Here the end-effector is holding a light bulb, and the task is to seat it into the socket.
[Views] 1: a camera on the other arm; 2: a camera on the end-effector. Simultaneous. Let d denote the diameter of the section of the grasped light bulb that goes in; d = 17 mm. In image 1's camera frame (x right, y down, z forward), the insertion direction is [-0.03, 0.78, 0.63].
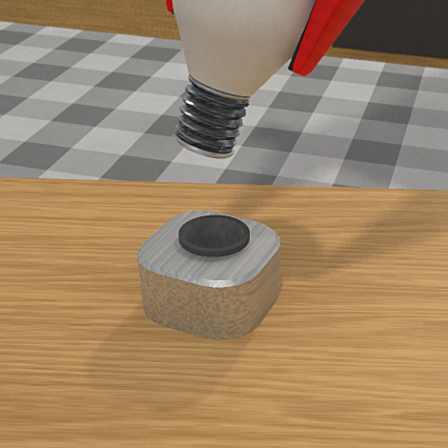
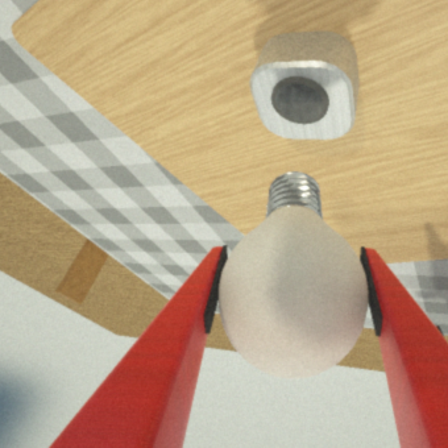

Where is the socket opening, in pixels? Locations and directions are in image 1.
[214, 232]

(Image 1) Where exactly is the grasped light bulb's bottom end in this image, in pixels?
[202, 145]

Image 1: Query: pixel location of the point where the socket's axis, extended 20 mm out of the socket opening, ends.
[211, 171]

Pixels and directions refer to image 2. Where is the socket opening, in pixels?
[299, 103]

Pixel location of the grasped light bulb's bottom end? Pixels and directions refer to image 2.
[294, 191]

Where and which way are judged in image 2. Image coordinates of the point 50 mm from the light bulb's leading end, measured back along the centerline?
[292, 341]

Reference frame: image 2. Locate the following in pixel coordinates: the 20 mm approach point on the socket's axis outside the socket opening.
[288, 143]

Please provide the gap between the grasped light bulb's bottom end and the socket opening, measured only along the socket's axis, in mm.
32.1 mm

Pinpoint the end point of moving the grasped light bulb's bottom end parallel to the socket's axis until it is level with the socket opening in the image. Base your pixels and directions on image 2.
[310, 122]

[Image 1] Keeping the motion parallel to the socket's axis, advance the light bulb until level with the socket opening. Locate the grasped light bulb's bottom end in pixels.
[207, 250]

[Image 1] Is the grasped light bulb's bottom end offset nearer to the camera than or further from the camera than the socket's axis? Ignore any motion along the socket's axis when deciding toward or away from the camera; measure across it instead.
nearer

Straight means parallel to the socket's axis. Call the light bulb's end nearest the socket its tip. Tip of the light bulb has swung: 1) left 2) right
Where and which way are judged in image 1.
1

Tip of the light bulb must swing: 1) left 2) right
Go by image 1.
2

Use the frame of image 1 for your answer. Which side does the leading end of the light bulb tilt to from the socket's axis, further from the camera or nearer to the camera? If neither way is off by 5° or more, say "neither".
nearer

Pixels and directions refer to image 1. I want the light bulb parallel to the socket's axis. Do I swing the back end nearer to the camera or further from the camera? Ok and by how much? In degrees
nearer, 6°

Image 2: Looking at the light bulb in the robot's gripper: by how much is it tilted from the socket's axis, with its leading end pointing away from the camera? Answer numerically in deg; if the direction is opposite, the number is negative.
+18

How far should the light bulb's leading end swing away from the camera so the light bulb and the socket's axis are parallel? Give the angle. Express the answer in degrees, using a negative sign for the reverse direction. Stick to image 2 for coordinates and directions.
-18
